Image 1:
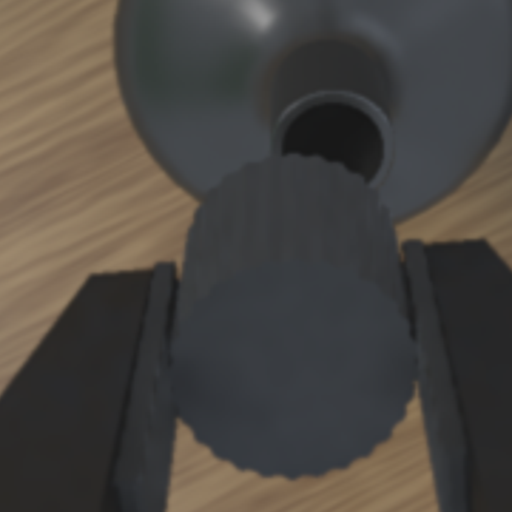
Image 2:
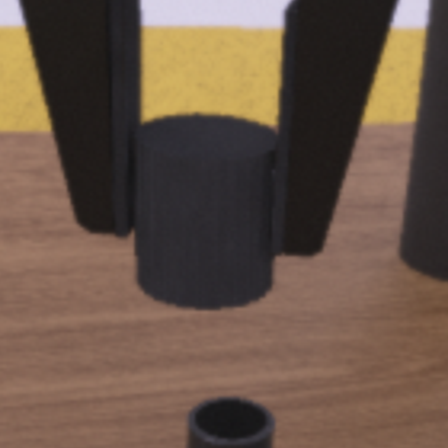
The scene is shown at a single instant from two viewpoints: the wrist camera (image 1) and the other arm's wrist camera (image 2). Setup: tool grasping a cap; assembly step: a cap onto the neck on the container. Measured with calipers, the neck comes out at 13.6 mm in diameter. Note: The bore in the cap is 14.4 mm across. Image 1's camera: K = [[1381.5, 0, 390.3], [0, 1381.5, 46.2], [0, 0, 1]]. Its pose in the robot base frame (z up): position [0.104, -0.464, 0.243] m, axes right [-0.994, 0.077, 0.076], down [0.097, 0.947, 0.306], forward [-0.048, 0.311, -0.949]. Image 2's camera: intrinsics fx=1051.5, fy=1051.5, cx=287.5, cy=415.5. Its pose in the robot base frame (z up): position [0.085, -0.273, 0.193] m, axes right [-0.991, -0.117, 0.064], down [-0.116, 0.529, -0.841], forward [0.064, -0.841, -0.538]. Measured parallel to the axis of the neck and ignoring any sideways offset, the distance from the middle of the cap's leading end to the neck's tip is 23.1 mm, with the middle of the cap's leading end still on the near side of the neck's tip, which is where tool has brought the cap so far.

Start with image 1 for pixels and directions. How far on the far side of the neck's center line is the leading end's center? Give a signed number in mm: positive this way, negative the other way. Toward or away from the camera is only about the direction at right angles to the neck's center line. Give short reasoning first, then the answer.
Image 1: leading end at [292, 251], neck at [332, 150]
Image 2: leading end at [204, 279], neck at [231, 419]
Let g be the gap along the axis, d the offset away from image 1's camera, and s the offset to the right in image 1
s ≈ -4.6 mm
In image 1 it looks 8.8 mm out along the axis: 0.38 g + 0.93 d + 0.04 s = 8.8
In image 2 it looks 19.7 mm out along the axis: 0.84 g - 0.53 d - 0.1 s = 19.7
Solving: g = 23.1 mm, d = 0.2 mm
So: 0.2
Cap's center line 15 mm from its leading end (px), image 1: [293, 334]
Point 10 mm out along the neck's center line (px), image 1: [336, 188]
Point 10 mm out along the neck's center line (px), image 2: [233, 362]
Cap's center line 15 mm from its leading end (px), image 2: [206, 177]
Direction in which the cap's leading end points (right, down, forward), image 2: [-0.06, 0.84, 0.54]
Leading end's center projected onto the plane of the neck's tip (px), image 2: [201, 416]
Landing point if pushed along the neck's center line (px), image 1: [290, 156]

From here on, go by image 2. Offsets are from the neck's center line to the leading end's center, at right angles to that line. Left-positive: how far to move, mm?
-4.5 mm

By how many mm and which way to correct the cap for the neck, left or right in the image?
4.5 mm right
